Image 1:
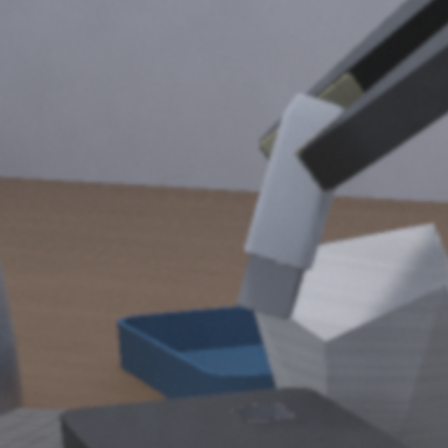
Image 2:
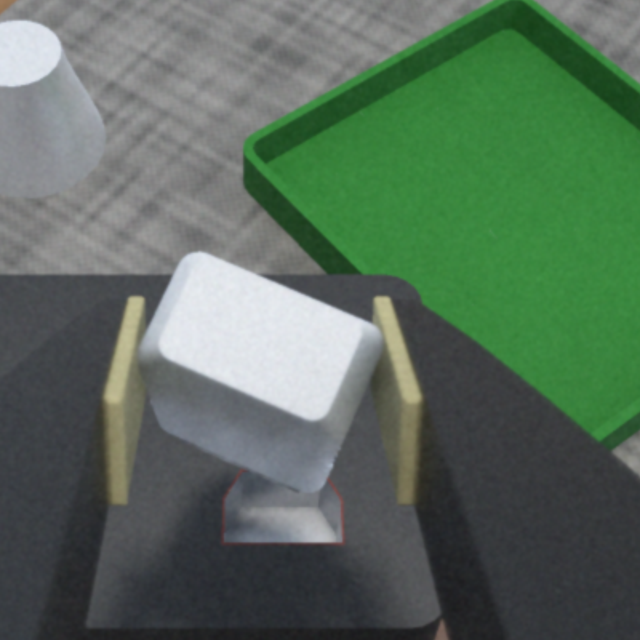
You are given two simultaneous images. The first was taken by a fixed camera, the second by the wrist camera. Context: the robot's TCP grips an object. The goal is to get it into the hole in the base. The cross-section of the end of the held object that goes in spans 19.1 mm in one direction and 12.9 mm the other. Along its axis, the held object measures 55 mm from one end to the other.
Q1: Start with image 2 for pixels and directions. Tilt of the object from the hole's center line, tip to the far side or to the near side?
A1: Far side

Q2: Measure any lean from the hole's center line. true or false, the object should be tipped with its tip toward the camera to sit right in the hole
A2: true

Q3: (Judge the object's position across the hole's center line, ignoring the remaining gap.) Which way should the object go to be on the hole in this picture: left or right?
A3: right

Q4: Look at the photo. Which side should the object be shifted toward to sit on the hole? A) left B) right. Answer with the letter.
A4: B

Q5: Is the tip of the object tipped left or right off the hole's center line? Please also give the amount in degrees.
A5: 1° left

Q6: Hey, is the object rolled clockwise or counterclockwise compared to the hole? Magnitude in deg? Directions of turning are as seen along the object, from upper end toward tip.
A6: 24° clockwise

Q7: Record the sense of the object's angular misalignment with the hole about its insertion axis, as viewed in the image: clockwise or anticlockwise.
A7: clockwise

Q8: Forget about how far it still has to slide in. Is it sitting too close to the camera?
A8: Yes

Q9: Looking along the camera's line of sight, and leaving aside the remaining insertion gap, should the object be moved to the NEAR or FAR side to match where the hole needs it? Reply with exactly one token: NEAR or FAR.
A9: FAR
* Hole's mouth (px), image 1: (261,412)
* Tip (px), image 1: (263,311)
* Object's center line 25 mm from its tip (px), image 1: (291,217)
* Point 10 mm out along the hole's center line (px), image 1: (259,375)
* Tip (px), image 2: (256,427)
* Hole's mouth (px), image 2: (282,506)
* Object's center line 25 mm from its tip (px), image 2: (258,393)
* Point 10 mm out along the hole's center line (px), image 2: (284,478)
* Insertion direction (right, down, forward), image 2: [0.00, 0.54, 0.84]
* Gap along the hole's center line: 28 mm
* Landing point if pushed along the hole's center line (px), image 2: (255,511)
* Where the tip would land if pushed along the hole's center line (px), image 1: (270,415)
